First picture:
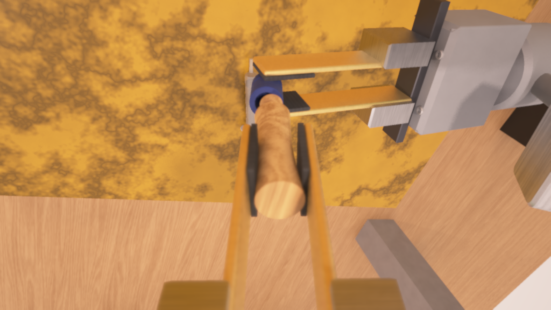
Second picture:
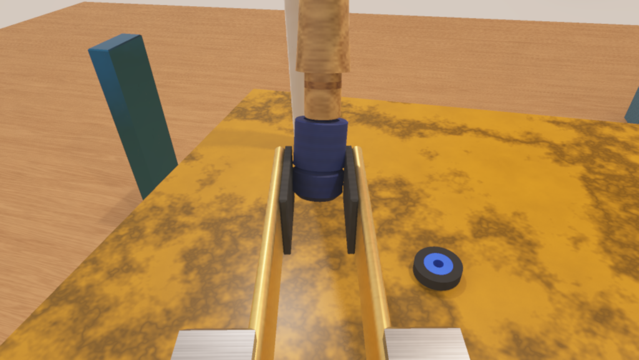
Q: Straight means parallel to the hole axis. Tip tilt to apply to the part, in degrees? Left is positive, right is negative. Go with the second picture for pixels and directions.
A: +3°

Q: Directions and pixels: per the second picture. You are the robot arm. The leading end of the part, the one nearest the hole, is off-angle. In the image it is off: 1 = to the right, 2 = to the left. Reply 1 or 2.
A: 1

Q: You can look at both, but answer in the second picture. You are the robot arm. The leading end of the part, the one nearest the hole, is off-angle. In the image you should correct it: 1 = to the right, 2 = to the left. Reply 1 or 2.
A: 2

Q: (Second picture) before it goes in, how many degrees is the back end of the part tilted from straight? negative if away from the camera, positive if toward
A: +3°

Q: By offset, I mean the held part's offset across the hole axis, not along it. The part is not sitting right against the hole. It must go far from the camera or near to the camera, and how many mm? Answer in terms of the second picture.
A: Far from the camera, by 2.3 mm.
